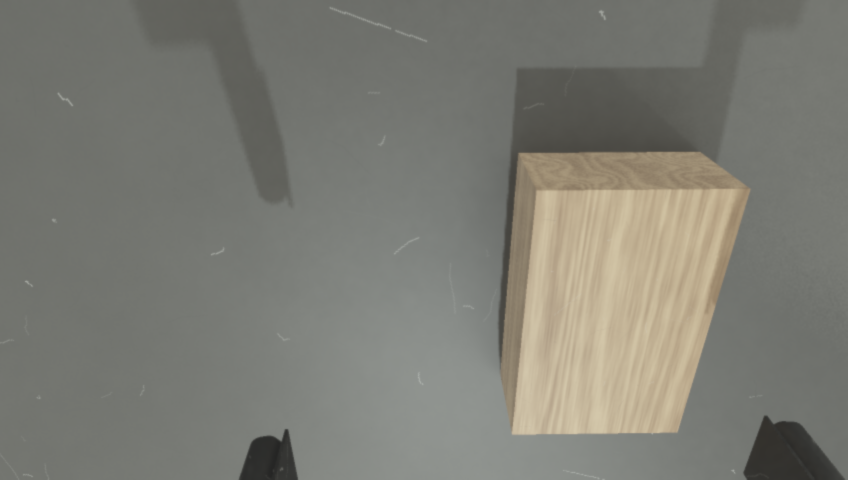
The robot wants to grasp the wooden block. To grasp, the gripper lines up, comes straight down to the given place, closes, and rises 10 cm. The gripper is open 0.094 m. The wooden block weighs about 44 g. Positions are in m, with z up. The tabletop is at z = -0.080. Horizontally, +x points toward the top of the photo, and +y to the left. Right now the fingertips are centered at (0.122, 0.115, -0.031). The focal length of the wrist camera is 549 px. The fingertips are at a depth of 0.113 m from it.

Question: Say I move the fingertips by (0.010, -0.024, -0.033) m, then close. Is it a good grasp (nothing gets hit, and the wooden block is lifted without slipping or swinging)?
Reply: Yes
